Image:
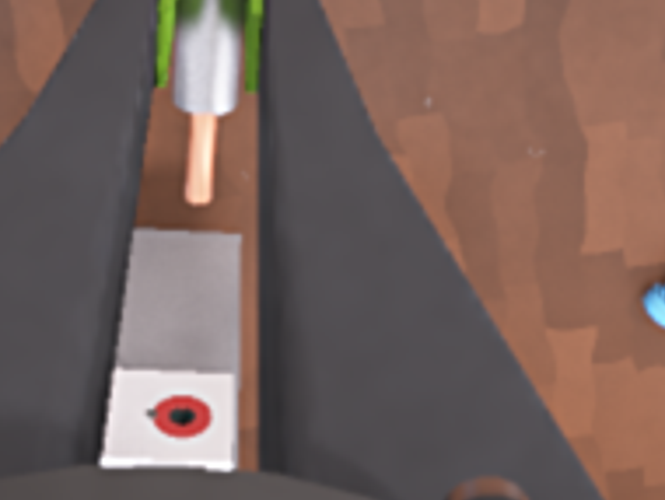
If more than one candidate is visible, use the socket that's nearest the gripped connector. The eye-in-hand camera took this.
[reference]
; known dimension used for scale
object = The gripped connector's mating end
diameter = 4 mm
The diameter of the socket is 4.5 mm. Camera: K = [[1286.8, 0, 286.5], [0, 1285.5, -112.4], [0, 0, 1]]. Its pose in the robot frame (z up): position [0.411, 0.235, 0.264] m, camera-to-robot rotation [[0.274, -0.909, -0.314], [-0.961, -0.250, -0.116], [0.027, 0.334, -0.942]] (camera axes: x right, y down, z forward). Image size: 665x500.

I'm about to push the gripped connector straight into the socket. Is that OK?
Yes. It's lined up and straight, so slide it straight in.
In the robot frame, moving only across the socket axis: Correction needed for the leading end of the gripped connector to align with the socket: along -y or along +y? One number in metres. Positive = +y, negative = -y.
0.0002
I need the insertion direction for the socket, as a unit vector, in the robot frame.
[-0.98, -0.20, 0.00]
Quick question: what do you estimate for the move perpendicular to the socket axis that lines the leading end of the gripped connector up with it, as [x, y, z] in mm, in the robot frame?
[0.0, 0.2, 0.1]
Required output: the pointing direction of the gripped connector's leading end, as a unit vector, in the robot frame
[-0.98, -0.19, 0.00]
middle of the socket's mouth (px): (182, 416)
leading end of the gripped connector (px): (198, 199)
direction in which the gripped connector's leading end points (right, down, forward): [-0.08, 0.94, 0.33]
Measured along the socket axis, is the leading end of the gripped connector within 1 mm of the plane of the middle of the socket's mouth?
no
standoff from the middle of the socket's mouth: 0.0419 m
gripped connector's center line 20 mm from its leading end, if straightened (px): (205, 85)
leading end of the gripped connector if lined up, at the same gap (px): (196, 199)
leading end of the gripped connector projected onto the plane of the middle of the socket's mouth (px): (183, 415)
